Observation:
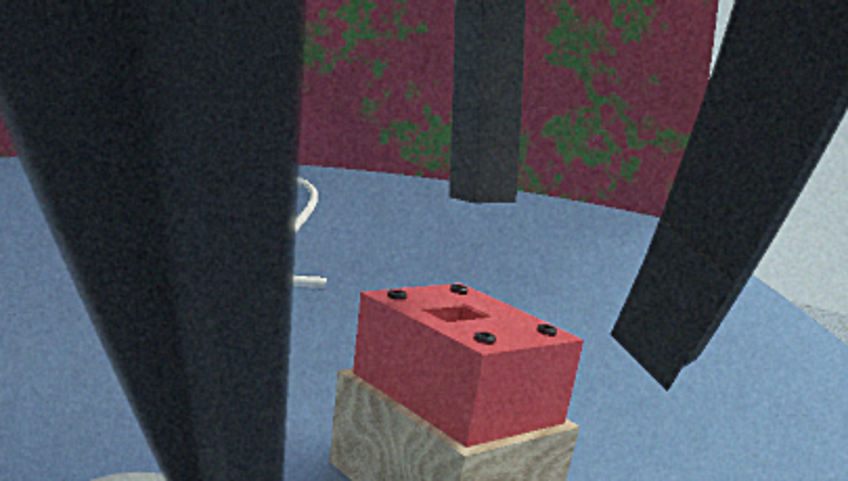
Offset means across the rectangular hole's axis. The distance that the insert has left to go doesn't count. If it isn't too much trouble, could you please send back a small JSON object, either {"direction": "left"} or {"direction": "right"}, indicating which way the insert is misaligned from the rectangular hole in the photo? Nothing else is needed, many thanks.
{"direction": "right"}

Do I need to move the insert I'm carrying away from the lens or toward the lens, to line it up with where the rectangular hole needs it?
I need to move it toward the lens.

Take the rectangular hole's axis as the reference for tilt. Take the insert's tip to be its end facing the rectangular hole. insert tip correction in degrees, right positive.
-4

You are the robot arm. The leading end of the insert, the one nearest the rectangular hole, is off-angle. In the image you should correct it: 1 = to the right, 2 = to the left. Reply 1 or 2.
2
